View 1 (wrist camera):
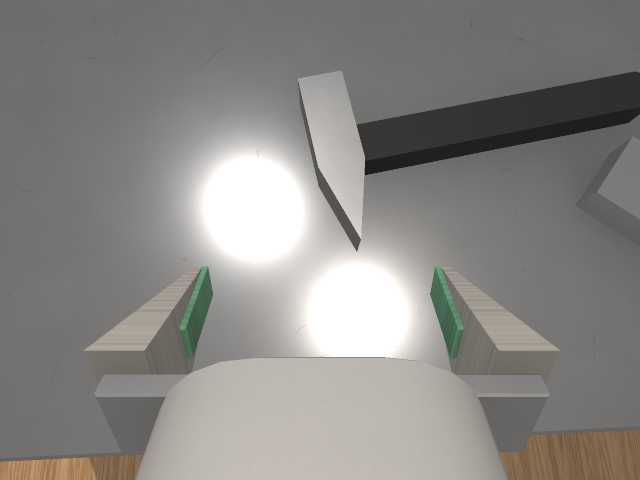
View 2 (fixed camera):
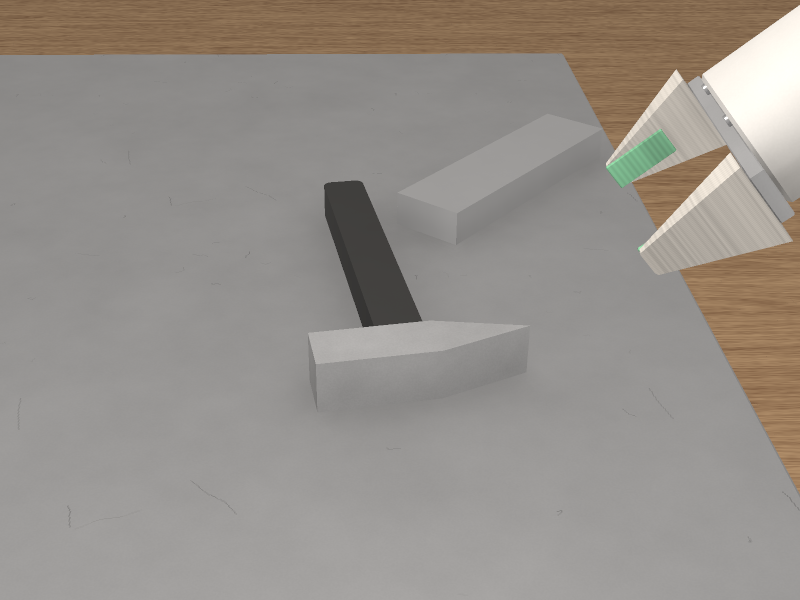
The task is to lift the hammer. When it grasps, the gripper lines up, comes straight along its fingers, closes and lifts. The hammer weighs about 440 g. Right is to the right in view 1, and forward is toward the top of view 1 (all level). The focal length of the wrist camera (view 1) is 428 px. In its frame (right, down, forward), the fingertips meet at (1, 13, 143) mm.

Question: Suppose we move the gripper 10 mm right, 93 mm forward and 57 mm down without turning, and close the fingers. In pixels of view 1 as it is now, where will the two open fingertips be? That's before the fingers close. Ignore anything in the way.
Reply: (269, 126) and (410, 126)

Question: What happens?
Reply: The fingers miss it, and close on air.
